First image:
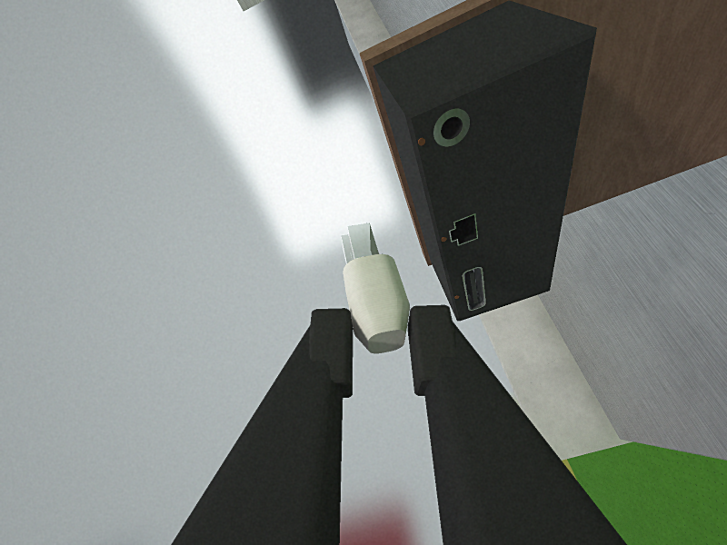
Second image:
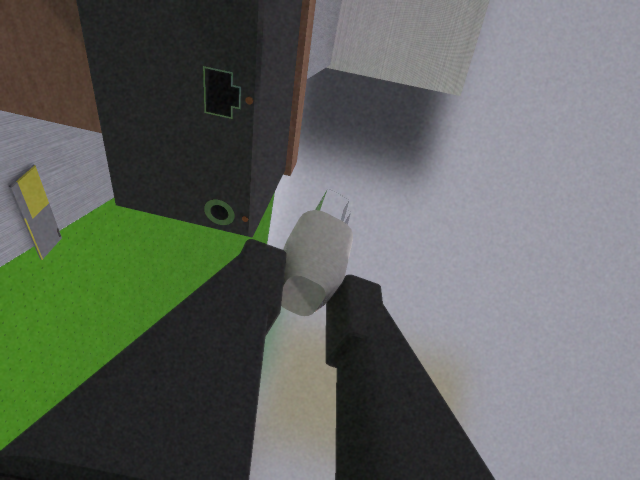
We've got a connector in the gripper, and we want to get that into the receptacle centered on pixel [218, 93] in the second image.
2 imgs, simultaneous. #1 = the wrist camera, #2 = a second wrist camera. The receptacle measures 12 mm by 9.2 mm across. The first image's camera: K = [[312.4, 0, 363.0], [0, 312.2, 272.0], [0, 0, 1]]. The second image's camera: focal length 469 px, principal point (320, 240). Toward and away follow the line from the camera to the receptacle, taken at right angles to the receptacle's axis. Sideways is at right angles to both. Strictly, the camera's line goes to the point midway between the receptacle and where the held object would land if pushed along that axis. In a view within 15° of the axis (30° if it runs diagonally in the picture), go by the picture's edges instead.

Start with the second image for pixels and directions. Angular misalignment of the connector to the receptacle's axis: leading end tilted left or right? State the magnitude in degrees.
1 degree right

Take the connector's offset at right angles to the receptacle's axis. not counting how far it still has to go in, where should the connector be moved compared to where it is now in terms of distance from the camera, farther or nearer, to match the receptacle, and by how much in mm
nearer, 9 mm

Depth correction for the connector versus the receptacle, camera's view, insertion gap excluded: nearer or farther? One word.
nearer

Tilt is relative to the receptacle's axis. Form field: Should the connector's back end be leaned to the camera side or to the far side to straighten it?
The back end should be leaned 3° to the far side.

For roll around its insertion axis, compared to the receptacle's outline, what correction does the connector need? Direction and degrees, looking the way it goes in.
Counterclockwise 17°

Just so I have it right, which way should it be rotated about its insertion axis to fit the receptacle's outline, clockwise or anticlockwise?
Anticlockwise
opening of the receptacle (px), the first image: (466, 230)
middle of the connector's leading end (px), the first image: (359, 237)
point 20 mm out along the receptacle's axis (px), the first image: (490, 270)
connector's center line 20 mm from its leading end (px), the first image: (373, 289)
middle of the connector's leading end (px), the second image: (329, 208)
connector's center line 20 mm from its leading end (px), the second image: (315, 252)
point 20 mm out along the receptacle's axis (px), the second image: (186, 127)
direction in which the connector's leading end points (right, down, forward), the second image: [0.19, -0.58, 0.79]
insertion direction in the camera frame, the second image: [0.20, -0.63, 0.75]
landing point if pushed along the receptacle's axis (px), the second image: (334, 193)
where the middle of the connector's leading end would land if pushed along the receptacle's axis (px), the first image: (355, 222)
